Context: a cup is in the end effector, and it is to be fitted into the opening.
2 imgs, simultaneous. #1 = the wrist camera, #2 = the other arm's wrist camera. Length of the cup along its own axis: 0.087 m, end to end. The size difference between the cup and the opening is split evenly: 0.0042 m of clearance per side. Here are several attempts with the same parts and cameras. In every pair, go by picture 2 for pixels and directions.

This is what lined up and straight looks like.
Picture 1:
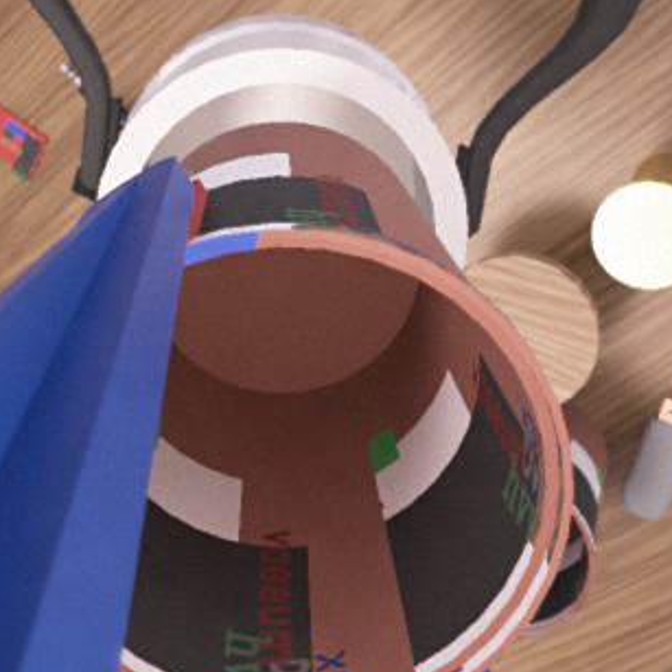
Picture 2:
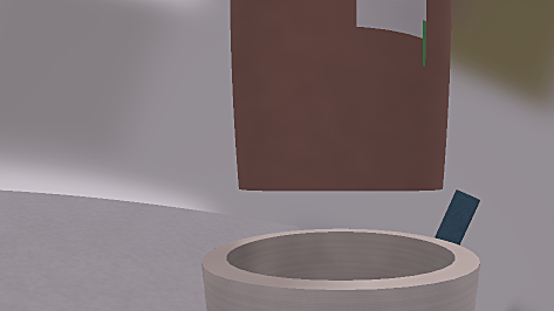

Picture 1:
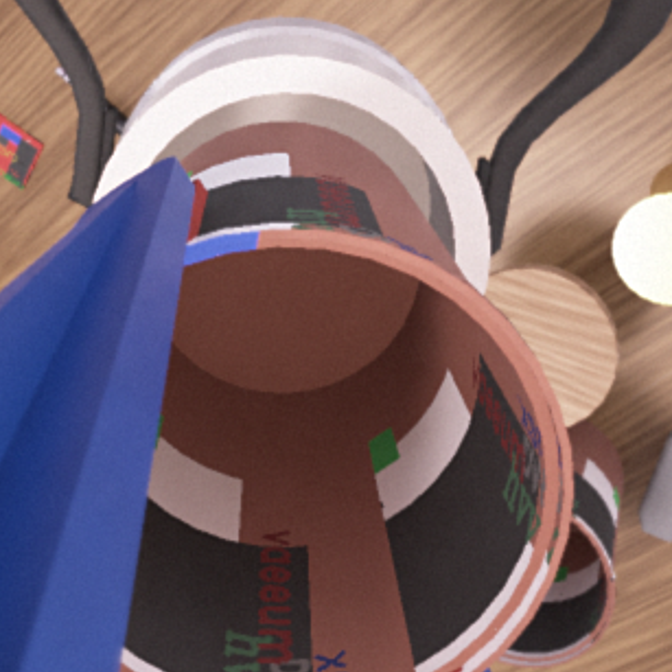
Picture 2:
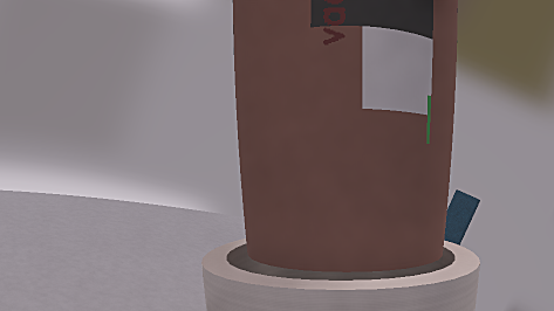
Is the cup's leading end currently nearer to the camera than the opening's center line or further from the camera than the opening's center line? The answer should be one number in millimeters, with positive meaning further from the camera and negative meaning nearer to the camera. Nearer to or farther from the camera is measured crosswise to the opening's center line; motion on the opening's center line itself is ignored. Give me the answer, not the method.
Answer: 1
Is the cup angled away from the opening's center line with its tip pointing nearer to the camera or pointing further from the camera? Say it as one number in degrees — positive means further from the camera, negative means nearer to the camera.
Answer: 0
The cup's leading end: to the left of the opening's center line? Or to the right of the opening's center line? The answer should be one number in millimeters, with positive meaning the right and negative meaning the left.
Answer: 1
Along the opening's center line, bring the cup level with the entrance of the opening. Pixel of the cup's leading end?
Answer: [345, 248]
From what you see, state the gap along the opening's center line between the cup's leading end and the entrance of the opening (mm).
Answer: 0 mm
